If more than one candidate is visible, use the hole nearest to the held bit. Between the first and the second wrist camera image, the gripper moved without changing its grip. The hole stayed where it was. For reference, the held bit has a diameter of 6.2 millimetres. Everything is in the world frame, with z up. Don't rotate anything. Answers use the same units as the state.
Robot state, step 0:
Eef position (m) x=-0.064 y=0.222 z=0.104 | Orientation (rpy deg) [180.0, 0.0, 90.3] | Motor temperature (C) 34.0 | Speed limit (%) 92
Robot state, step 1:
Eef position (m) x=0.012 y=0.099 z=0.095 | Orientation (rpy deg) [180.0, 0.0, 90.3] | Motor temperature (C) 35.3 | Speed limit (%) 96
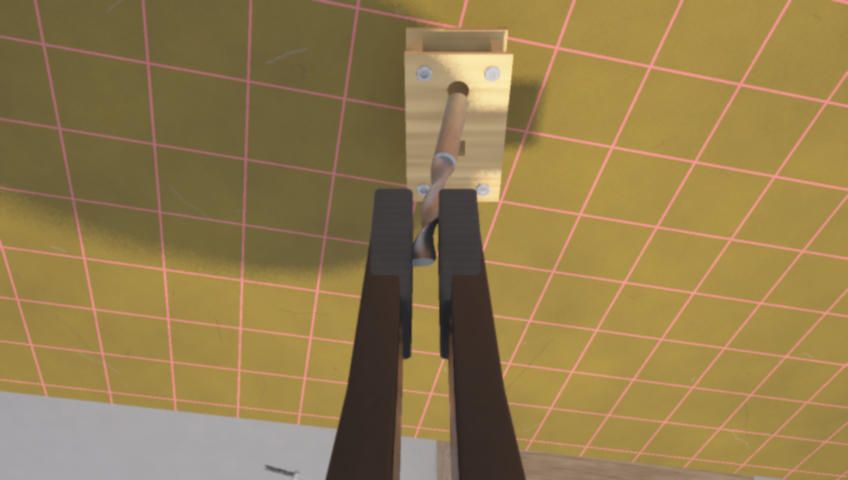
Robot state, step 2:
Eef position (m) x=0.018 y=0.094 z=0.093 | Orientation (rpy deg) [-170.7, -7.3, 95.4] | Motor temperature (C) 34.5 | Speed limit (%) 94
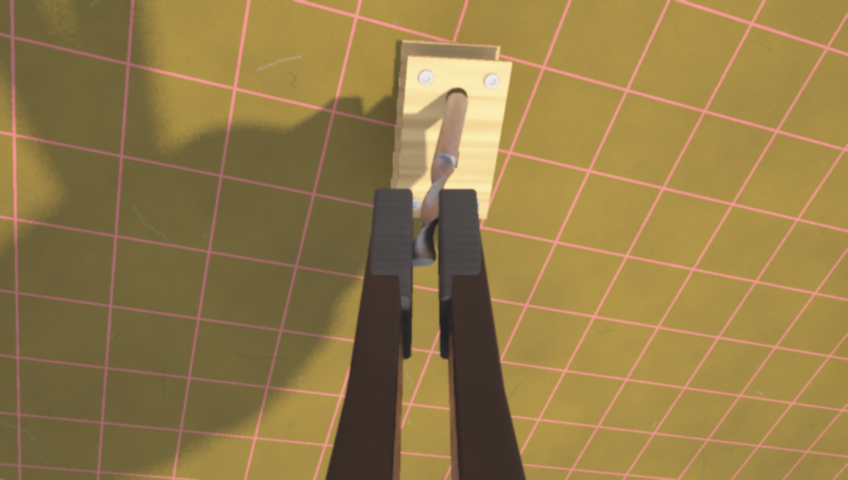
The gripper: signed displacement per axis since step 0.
x=0.082 y=-0.128 z=-0.011
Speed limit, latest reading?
94%
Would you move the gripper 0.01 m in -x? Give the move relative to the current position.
x=-0.010 y=0.000 z=0.000
